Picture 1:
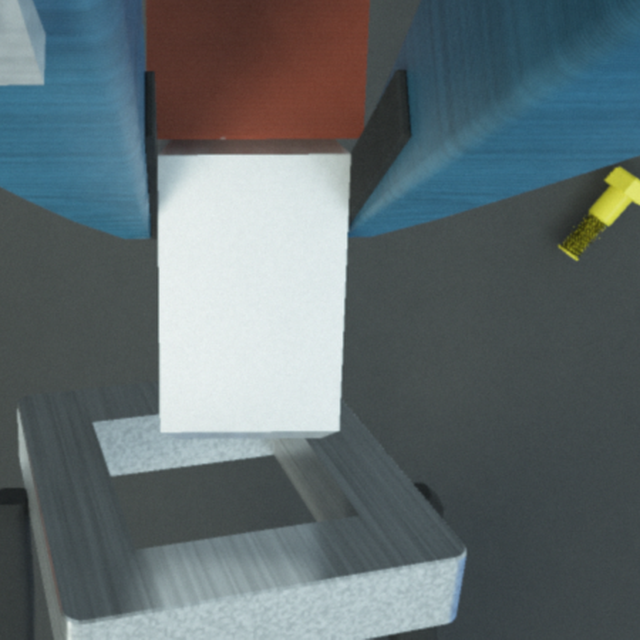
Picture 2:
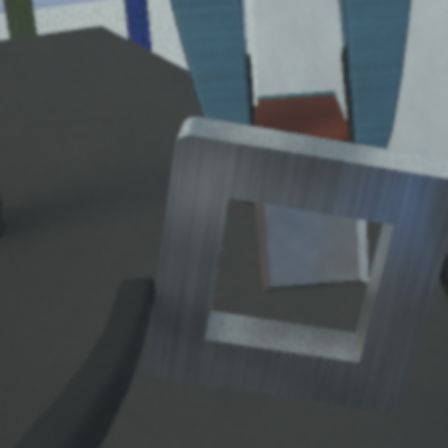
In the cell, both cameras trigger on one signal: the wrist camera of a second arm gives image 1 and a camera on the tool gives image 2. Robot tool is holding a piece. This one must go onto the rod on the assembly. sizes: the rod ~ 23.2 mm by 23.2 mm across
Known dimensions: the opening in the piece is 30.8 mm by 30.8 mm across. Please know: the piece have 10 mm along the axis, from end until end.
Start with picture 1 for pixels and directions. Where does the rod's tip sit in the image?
[242, 408]

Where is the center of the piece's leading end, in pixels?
[216, 465]

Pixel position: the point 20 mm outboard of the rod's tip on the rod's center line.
[240, 533]

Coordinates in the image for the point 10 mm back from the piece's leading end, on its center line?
[213, 522]

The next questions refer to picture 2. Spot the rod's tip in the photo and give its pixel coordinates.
[312, 241]

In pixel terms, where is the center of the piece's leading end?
[296, 257]

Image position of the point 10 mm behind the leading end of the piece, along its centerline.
[296, 283]

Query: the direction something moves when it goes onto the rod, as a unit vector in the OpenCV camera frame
[-0.02, -0.28, 0.96]

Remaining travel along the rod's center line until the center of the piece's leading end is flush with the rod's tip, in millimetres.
8.9 mm

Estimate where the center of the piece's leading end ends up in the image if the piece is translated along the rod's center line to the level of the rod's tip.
[295, 242]

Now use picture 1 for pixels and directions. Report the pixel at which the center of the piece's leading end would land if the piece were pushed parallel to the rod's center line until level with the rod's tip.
[216, 408]

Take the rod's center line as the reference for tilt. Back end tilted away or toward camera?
away

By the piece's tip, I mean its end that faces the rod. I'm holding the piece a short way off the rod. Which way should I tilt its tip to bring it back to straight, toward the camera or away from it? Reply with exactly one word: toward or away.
away

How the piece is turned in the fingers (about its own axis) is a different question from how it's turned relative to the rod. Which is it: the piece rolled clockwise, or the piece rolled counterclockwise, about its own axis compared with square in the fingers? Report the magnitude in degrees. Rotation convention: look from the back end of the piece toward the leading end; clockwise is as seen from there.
Clockwise, 14.3°

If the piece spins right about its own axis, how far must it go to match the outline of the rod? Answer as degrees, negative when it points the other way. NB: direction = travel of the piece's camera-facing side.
-14.4

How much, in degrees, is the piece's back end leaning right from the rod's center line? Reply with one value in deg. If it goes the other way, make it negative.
-2.1

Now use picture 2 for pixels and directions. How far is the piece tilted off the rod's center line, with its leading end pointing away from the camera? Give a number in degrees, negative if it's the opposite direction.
-6.6
